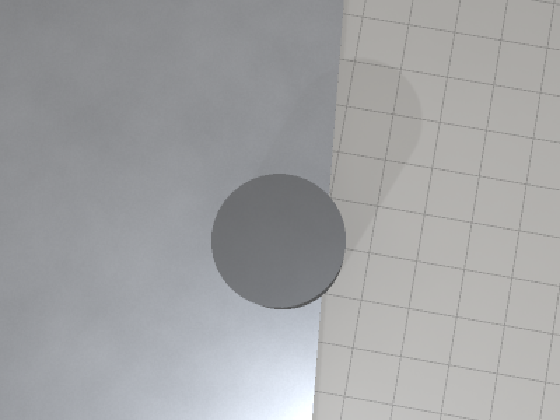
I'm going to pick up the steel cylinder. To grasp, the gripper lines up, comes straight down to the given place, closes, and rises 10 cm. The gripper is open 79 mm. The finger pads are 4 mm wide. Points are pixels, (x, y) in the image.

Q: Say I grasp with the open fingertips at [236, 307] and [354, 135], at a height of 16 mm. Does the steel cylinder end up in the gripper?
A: Yes.
